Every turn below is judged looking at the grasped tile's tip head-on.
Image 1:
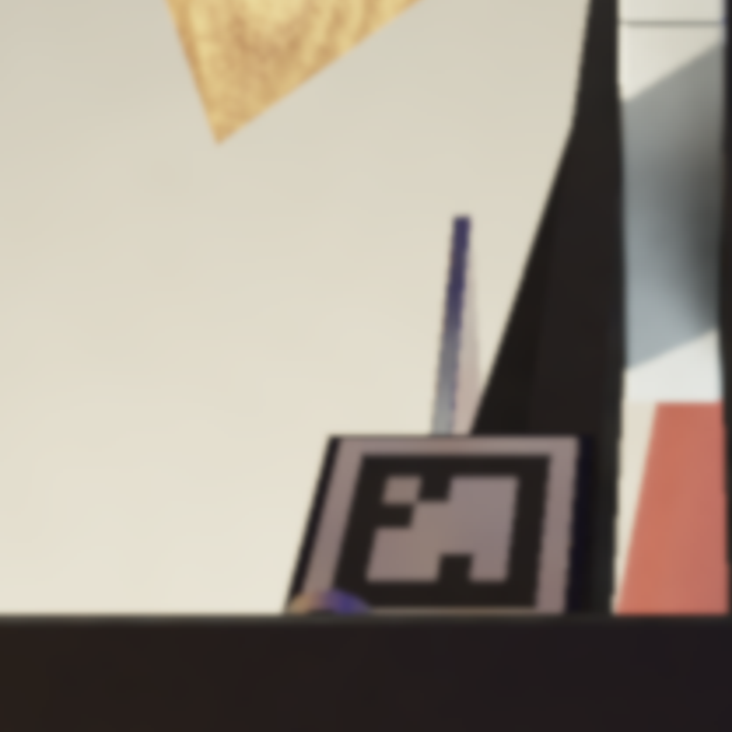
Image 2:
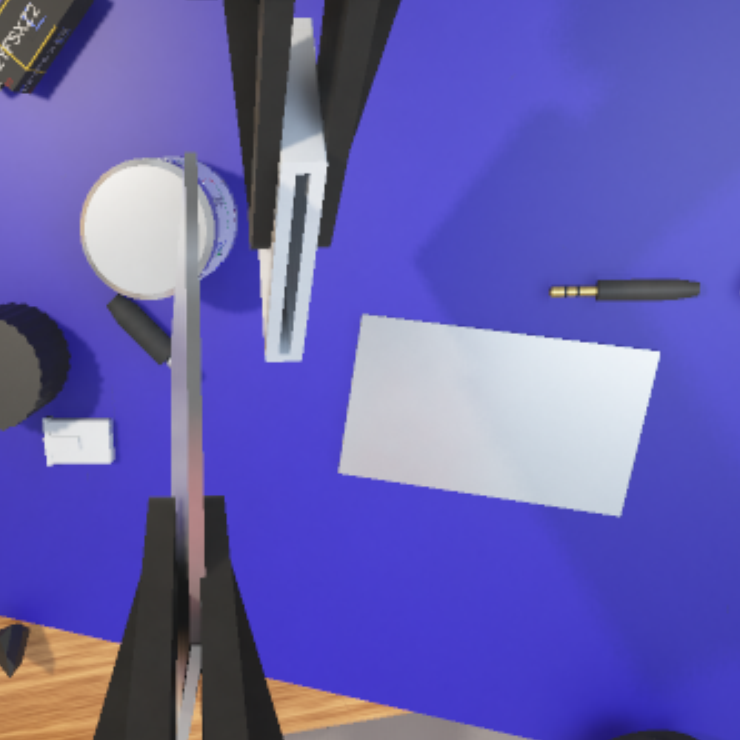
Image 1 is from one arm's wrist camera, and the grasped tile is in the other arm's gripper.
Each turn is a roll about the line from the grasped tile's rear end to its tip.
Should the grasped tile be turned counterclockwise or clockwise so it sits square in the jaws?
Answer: clockwise

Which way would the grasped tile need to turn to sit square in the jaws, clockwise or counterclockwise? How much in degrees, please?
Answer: 4 degrees clockwise
